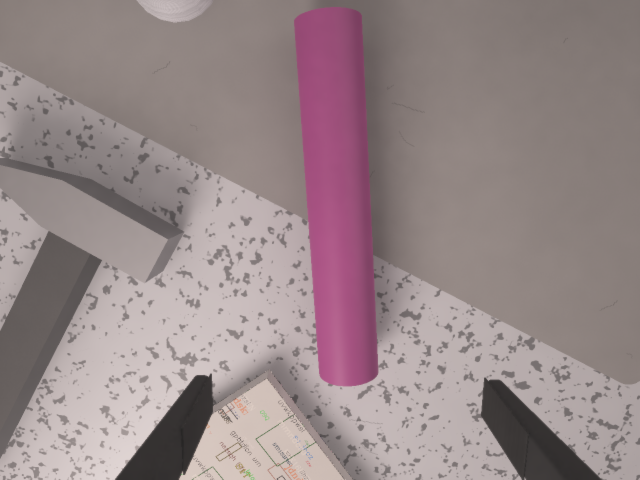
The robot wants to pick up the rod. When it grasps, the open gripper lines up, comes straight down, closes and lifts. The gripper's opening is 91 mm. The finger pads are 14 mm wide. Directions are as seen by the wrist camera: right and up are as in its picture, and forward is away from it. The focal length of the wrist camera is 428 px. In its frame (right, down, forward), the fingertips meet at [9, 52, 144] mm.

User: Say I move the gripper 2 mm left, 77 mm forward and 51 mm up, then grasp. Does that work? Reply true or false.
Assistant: true
